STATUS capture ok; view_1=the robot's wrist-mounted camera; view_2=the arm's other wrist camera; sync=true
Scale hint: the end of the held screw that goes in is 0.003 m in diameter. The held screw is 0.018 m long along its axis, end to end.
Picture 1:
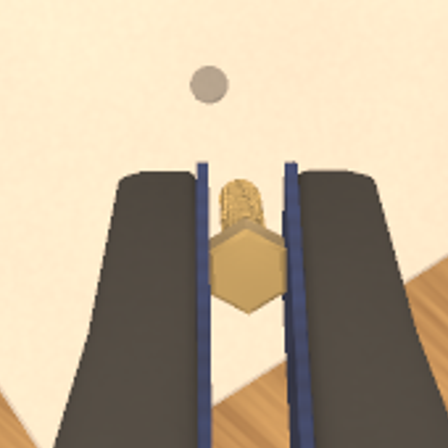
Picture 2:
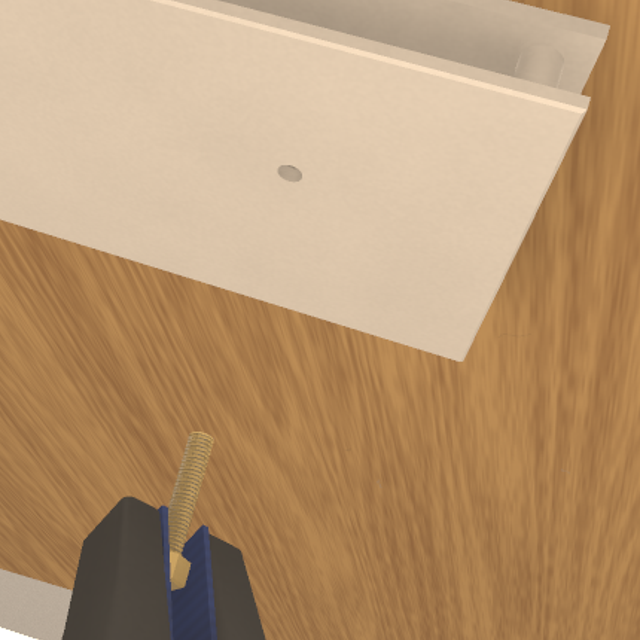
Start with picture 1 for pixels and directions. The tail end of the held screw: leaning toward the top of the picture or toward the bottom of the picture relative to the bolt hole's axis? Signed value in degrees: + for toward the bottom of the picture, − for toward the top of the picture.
4
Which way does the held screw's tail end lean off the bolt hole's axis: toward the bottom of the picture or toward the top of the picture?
Down
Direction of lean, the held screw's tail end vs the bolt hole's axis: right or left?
Left
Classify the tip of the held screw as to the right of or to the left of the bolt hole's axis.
Left
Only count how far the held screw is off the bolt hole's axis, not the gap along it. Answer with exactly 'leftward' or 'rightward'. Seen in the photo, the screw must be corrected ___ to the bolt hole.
rightward
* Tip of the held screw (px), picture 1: (240, 199)
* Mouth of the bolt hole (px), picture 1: (209, 84)
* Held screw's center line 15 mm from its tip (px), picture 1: (246, 260)
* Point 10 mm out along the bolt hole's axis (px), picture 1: (217, 100)
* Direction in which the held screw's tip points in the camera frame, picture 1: [0.00, -0.13, 0.99]
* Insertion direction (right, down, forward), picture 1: [-0.06, -0.06, 1.00]
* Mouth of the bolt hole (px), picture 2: (289, 173)
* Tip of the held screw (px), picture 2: (201, 437)
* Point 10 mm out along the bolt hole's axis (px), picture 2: (265, 235)
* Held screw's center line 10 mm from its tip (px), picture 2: (178, 516)
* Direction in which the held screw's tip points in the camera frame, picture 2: [0.28, -0.86, 0.42]
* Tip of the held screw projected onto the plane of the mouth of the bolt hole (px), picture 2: (305, 168)
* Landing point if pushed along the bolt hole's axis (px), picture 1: (202, 114)
